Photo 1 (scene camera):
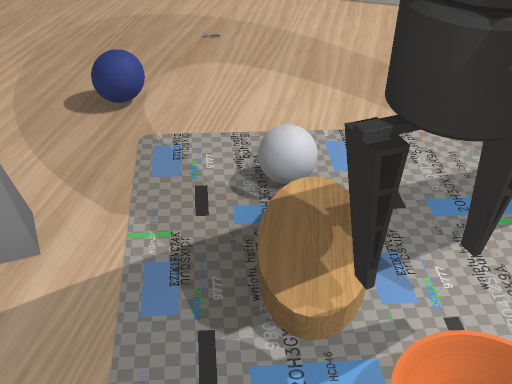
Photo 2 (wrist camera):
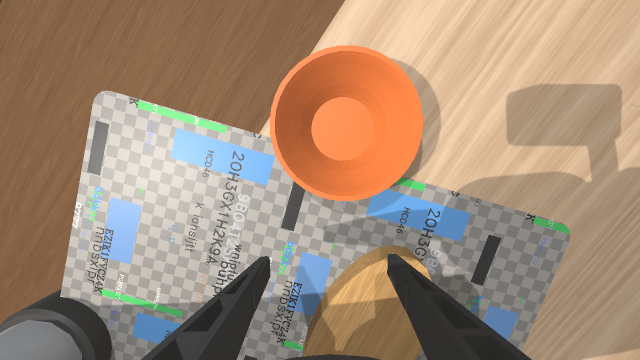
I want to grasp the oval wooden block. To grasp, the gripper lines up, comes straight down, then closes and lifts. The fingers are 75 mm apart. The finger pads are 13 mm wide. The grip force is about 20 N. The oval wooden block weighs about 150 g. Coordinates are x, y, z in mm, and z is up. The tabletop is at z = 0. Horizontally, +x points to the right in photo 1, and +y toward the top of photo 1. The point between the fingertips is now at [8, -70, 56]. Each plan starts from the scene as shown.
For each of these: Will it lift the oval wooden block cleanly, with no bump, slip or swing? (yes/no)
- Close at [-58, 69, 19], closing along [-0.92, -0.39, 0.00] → no
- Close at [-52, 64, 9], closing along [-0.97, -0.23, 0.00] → no
